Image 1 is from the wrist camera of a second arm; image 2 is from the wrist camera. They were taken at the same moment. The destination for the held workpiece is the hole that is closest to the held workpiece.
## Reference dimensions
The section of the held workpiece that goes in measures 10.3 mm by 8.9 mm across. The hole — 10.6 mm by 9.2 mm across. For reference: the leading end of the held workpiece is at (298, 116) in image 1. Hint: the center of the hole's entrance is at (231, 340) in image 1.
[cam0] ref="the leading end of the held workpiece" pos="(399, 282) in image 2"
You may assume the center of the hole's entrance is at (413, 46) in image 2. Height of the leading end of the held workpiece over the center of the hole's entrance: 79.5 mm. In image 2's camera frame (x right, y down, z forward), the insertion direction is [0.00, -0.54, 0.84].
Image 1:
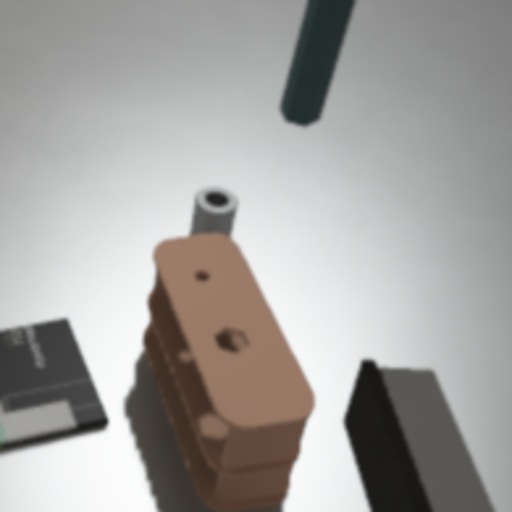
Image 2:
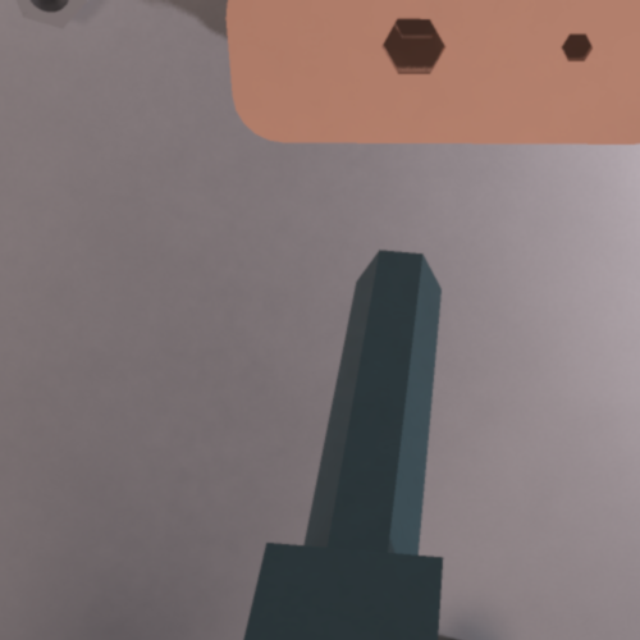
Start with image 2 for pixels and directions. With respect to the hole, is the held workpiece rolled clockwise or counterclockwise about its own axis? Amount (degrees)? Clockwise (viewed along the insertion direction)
clockwise, 4.4°

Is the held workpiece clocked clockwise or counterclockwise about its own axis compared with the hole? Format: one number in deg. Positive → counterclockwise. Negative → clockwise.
-4.4

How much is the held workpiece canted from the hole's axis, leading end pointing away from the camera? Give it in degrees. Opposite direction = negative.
-1.7

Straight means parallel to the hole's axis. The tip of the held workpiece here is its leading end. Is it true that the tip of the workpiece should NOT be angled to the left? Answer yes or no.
no

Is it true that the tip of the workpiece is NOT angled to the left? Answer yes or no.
yes

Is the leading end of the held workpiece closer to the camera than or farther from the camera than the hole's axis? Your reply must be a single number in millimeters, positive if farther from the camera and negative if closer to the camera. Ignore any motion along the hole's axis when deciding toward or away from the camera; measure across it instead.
5.3

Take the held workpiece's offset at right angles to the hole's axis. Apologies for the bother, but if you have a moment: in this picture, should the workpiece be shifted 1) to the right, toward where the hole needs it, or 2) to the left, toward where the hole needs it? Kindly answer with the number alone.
2

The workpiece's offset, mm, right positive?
0.6 mm

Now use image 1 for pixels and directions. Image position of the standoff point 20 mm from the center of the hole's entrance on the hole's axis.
(241, 291)

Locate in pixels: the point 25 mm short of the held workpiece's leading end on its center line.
(323, 29)

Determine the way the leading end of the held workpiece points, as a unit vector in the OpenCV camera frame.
[-0.08, 0.75, 0.66]

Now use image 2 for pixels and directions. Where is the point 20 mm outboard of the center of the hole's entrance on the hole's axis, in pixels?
(410, 84)

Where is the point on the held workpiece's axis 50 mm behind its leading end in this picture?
(363, 533)

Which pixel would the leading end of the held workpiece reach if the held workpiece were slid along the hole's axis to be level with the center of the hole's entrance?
(414, 78)

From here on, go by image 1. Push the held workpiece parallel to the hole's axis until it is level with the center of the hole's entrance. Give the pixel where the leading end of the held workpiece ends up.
(248, 337)
